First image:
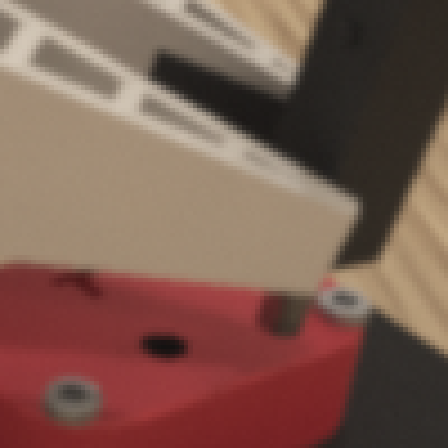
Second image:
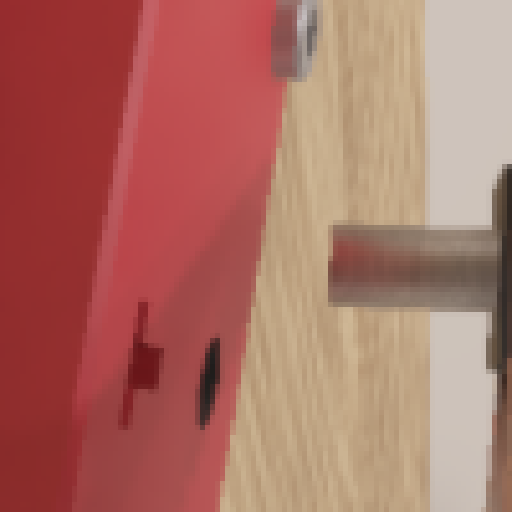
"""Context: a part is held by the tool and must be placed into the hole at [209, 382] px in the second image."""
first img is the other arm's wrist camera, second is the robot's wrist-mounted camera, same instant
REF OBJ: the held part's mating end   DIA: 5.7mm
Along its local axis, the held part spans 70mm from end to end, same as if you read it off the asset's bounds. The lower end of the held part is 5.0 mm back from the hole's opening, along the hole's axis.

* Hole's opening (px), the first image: (164, 346)
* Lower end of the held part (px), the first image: (277, 324)
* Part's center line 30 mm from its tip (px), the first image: (370, 92)
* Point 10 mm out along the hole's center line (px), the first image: (175, 274)
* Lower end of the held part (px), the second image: (329, 264)
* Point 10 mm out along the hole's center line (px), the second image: (367, 406)
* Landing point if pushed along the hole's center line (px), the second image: (257, 254)
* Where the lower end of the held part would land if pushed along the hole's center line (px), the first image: (270, 360)

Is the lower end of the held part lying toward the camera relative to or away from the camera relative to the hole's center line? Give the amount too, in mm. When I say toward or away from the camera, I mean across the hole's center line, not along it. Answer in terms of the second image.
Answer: Away, 9 mm

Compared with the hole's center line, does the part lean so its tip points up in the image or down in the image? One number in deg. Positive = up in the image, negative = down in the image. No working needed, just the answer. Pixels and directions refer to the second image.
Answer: -5.4

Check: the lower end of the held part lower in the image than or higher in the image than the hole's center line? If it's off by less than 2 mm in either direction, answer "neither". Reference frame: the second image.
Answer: Higher

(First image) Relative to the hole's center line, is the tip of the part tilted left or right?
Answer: Left
